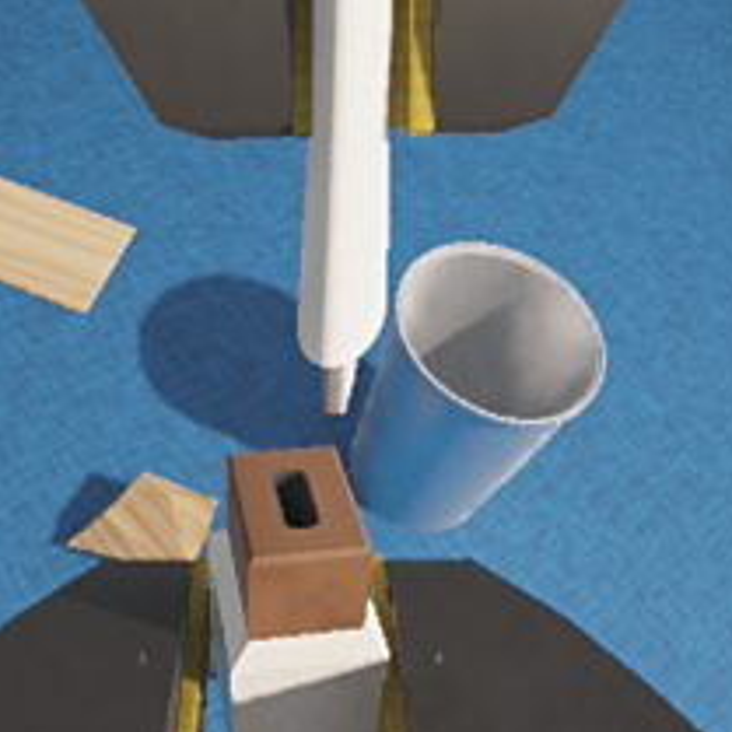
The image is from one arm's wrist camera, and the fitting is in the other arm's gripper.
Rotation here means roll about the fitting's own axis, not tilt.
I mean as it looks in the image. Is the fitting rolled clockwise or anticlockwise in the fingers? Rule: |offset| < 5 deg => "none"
clockwise
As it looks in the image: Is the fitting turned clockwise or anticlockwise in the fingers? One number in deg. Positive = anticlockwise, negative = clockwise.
-21
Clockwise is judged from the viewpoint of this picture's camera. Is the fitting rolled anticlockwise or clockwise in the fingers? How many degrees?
clockwise, 21 deg
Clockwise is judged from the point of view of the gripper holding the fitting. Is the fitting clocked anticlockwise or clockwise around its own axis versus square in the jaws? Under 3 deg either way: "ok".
clockwise
